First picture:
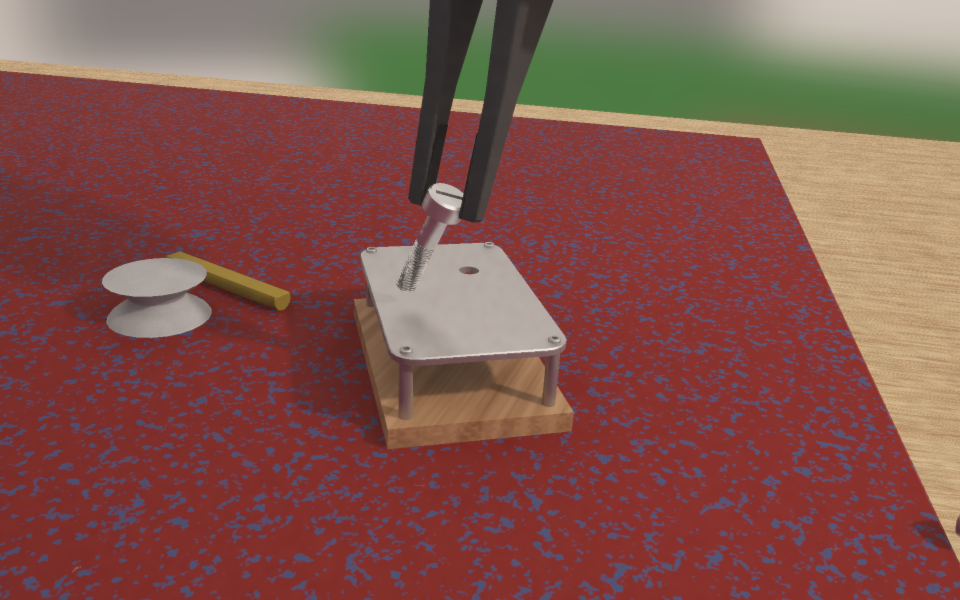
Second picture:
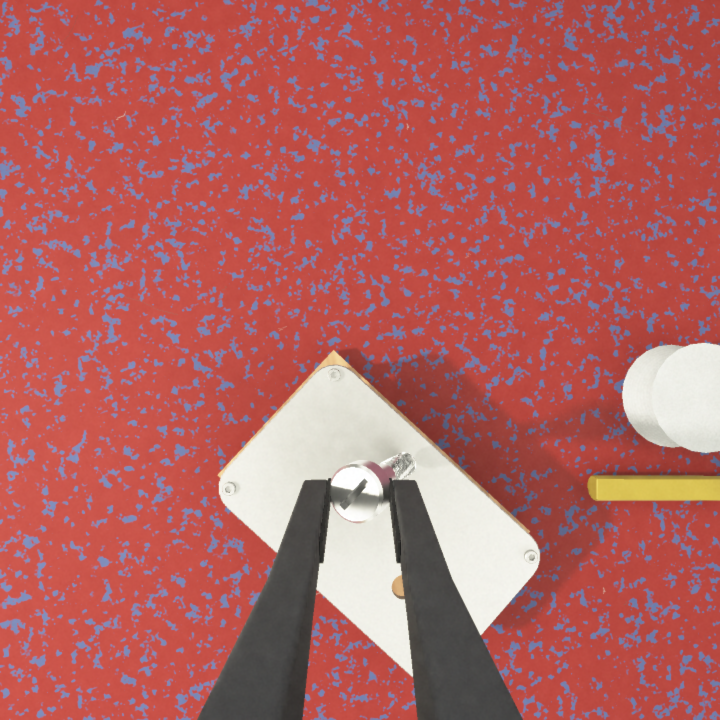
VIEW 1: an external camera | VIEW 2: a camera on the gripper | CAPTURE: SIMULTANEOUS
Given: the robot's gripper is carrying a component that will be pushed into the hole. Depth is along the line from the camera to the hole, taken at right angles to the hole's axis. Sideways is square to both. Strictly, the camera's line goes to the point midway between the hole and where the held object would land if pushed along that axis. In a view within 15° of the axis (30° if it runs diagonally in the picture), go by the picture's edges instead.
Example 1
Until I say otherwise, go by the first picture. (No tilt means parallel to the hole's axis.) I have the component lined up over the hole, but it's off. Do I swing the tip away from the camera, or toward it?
Toward the camera.
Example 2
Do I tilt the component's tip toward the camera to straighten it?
Yes.
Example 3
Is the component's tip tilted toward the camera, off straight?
No.
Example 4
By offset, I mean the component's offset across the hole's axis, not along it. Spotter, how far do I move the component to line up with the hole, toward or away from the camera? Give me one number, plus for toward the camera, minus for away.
-36.4 mm
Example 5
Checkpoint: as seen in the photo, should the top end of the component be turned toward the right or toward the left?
left
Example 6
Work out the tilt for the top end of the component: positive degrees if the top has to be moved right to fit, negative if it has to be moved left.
-20.6°
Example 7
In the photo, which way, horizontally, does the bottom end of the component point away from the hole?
Left
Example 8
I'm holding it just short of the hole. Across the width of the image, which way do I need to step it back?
To the right.
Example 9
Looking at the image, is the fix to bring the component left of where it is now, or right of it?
The fix is to bring it right.
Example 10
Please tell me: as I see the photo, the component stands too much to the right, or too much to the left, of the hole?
Too much to the left
